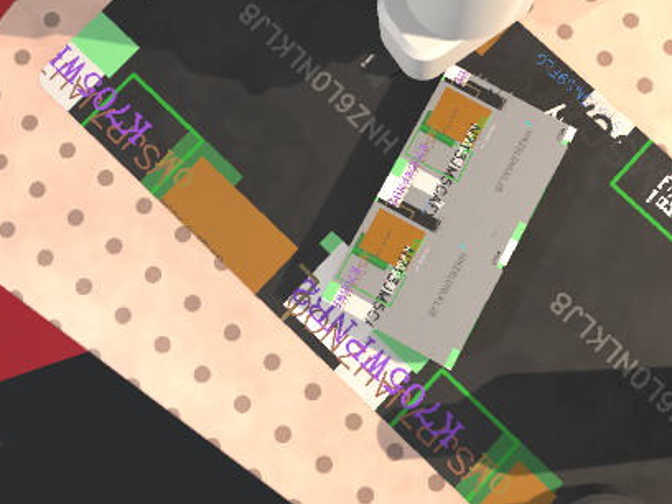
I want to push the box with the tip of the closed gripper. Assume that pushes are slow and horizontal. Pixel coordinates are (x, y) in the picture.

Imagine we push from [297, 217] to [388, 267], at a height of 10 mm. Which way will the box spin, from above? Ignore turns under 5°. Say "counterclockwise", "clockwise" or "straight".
counterclockwise
